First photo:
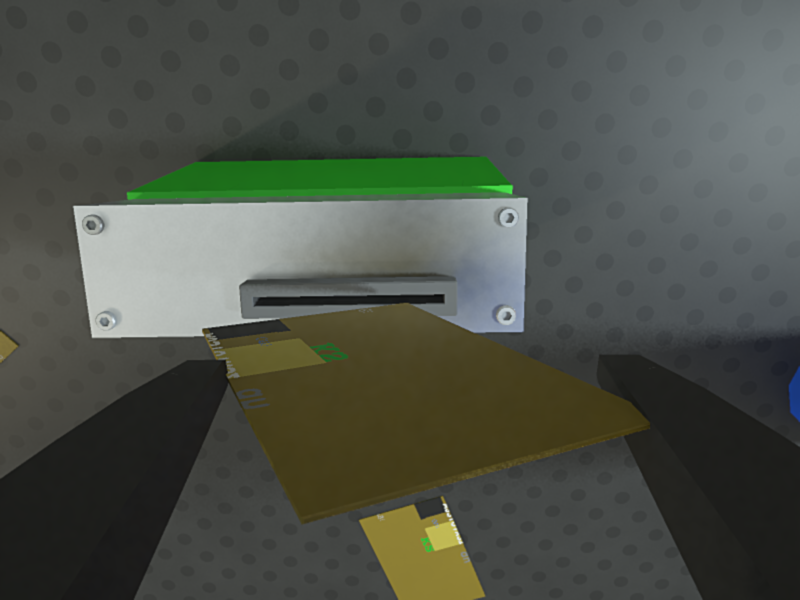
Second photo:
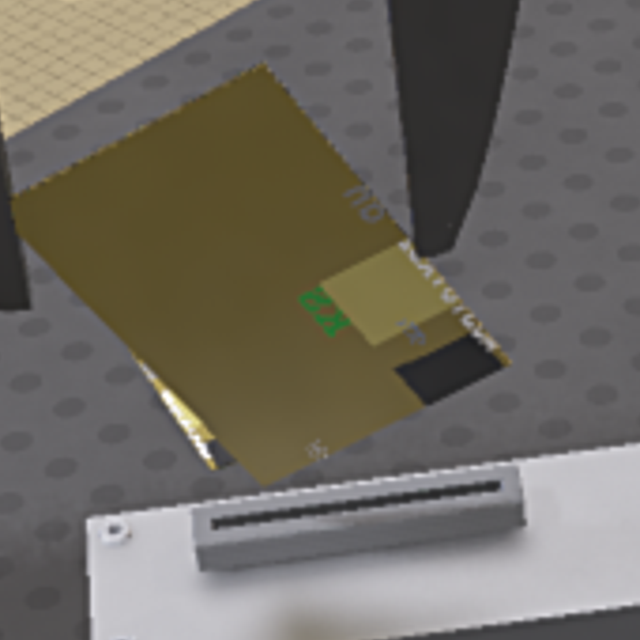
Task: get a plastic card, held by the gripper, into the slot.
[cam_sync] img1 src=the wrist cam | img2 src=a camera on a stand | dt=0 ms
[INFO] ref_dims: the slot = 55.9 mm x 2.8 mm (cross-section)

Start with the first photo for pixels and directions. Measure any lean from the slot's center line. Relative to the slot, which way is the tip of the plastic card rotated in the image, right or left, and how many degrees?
Left, 26 degrees

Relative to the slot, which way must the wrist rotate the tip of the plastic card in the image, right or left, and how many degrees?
Right, 26 degrees

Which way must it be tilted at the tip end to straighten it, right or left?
right

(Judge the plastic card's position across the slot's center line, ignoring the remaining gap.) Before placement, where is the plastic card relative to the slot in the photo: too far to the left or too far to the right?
It's too far to the left.

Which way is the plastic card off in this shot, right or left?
It's off to the left.

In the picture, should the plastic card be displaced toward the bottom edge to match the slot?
Yes
